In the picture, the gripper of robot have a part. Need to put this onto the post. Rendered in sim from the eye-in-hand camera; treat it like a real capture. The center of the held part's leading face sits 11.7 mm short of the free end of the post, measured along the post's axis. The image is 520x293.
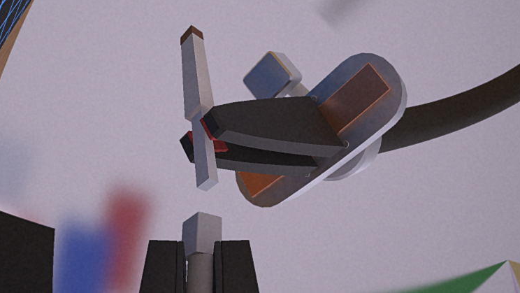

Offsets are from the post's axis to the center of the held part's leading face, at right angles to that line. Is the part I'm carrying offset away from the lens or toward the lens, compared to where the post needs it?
It's offset away from the lens.
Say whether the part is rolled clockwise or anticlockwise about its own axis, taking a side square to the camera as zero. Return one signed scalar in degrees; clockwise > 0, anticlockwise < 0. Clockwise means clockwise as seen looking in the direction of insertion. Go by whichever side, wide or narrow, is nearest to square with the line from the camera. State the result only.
29
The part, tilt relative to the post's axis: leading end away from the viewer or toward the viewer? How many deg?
Toward, 6°
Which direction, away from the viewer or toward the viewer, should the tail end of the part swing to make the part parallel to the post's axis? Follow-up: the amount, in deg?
Toward, 6°
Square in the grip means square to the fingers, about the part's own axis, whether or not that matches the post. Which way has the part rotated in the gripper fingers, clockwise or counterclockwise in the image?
Clockwise
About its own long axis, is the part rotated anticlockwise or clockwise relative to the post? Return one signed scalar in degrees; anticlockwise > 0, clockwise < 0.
10
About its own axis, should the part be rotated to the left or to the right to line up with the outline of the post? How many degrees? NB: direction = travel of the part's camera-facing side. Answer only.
Right, 10°
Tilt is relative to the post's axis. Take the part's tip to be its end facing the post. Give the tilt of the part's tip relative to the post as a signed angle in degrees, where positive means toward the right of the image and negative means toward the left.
+7°
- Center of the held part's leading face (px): (201, 219)
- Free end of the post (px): (207, 185)
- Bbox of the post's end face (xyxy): [196, 178, 218, 191]
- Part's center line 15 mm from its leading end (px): (200, 262)
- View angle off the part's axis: 67°
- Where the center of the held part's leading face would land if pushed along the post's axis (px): (199, 191)
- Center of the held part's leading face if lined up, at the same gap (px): (210, 213)
